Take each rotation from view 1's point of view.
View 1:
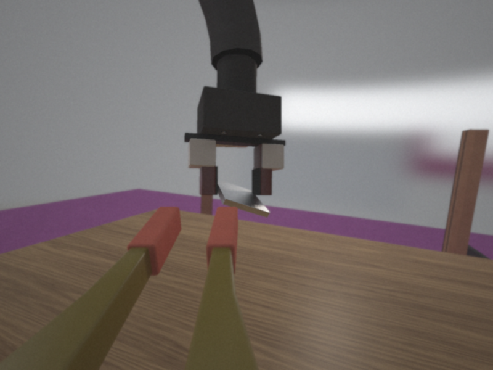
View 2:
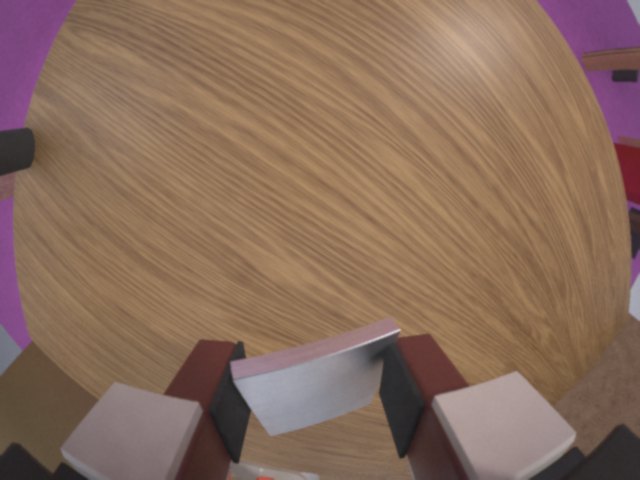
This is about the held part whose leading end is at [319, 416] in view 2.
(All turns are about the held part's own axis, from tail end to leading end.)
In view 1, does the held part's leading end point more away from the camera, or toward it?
toward

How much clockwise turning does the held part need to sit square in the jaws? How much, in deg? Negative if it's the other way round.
-18
